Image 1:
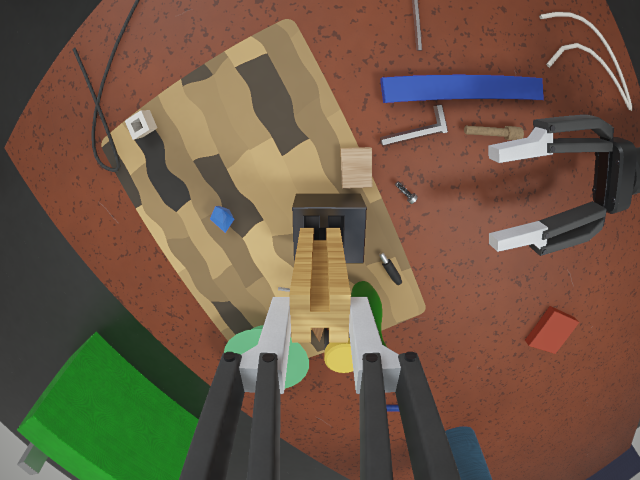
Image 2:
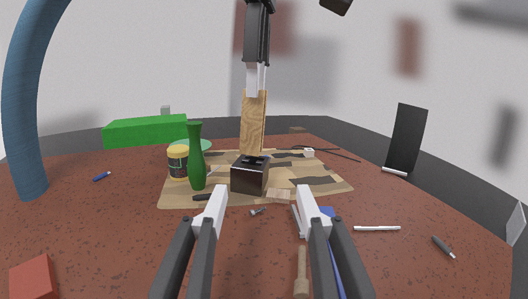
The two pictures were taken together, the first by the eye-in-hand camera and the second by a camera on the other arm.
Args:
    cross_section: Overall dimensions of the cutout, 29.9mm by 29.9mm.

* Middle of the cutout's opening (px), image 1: [323, 235]
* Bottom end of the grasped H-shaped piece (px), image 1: [320, 246]
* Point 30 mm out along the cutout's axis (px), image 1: [324, 252]
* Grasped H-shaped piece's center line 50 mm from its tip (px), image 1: [320, 279]
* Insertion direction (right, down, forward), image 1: [0.00, -0.39, 0.92]
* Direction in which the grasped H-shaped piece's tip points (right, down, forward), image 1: [0.00, -0.37, 0.93]
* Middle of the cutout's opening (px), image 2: [252, 160]
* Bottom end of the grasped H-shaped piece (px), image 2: [251, 151]
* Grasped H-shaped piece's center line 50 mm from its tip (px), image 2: [253, 118]
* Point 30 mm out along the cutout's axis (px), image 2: [253, 141]
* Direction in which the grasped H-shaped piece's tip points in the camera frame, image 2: [-0.08, 0.93, 0.35]
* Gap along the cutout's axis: 12 mm
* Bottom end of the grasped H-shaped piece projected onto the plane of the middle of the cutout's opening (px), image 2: [250, 159]
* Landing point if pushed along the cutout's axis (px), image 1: [320, 239]
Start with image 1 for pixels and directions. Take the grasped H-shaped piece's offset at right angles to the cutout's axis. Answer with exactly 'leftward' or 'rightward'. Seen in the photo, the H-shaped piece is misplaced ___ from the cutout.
leftward
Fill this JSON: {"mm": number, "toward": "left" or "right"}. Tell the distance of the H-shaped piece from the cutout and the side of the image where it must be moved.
{"mm": 3, "toward": "right"}
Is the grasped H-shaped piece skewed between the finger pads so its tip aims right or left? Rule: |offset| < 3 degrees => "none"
none
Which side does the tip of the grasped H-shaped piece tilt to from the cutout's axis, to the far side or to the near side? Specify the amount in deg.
Far side, 1 degree
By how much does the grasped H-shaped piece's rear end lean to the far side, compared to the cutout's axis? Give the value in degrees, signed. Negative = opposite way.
-1
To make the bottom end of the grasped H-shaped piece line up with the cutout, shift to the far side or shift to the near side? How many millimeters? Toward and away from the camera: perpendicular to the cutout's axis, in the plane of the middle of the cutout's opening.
Near side, 4 mm
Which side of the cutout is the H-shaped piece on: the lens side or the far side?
the far side
